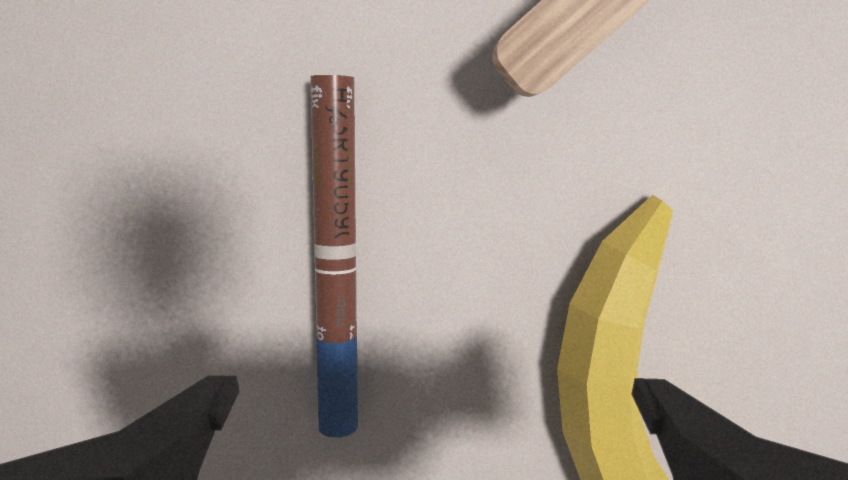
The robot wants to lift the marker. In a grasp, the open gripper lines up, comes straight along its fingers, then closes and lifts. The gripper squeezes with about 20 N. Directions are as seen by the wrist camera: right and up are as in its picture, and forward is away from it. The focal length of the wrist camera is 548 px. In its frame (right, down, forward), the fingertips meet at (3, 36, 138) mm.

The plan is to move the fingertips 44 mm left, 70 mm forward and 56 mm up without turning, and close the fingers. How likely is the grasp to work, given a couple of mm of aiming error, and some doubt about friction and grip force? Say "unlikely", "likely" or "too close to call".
too close to call
